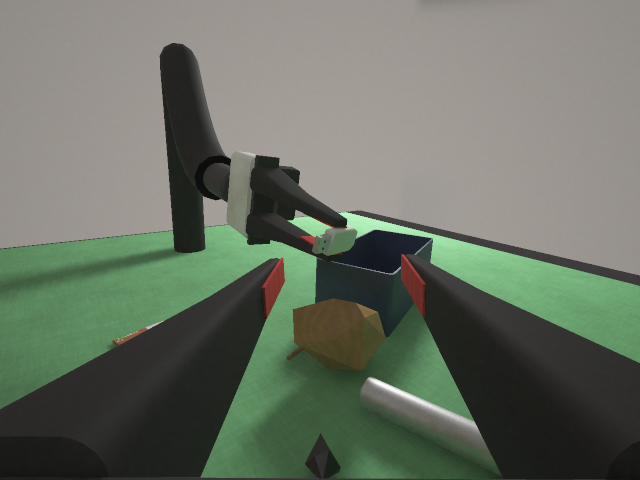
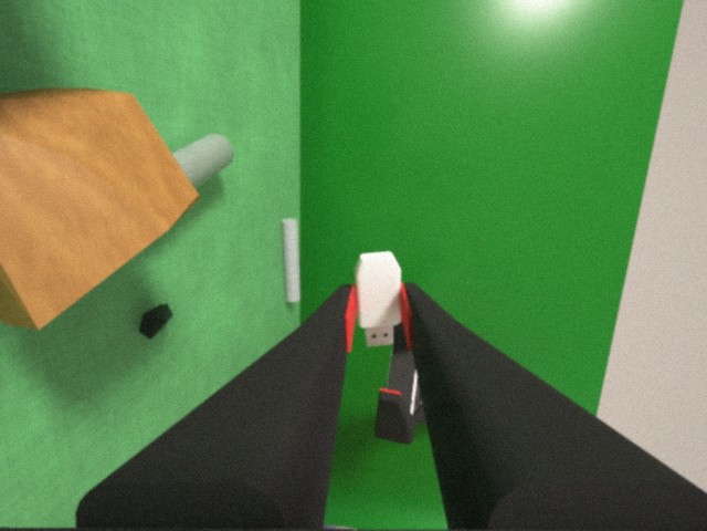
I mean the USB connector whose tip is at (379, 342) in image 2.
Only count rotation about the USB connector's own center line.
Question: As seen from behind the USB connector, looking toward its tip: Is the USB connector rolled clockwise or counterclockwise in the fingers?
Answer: counterclockwise

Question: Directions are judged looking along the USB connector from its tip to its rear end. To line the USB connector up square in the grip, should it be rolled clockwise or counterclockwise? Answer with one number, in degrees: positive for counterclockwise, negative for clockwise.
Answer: 7

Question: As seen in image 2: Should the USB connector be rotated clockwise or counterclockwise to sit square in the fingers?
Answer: clockwise

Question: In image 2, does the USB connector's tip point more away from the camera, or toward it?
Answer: away
